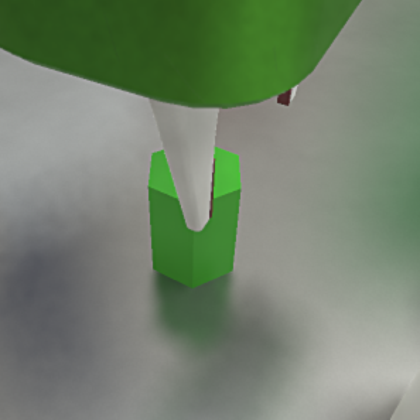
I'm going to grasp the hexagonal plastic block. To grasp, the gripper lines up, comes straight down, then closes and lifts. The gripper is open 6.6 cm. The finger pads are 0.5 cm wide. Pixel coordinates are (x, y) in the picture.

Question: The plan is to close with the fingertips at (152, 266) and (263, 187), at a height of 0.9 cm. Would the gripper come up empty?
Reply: No
